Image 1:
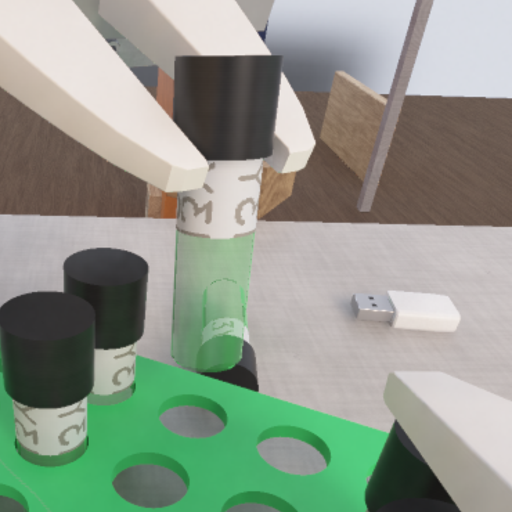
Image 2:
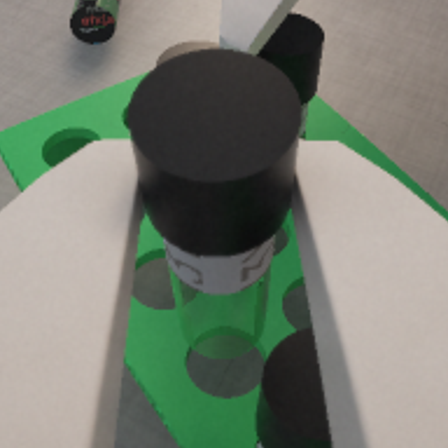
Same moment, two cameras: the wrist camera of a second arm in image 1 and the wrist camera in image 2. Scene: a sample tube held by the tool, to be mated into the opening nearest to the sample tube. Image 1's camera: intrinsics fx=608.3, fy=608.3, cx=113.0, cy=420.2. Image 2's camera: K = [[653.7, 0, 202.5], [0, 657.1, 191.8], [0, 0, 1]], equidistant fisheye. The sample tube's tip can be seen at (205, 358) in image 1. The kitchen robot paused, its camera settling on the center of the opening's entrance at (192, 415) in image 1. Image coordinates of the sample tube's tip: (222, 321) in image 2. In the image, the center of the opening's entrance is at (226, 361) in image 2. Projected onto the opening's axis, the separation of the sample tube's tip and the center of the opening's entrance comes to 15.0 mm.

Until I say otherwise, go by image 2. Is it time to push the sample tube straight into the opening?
Not yet. Tilt the sample tube's top 9° away from the camera, pivoting on its tip. Shift the sample tube 1.1 mm right. Then slide it straight in.
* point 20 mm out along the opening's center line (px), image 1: (204, 339)
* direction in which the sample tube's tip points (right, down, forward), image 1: [0.01, 0.86, 0.52]
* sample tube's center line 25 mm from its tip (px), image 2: (219, 251)
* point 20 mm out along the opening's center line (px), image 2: (230, 305)
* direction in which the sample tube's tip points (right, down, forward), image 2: [0.04, 0.55, 0.83]
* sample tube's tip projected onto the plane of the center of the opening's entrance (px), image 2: (220, 361)
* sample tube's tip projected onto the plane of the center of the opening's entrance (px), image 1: (196, 413)
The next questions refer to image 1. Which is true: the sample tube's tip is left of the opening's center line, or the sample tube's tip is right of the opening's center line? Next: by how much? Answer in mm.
0.8 mm right
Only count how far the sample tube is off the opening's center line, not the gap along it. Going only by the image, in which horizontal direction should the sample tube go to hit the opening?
Leftward
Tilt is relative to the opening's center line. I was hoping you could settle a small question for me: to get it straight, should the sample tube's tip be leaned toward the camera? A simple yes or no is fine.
No
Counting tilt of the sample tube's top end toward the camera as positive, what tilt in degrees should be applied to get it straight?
8°
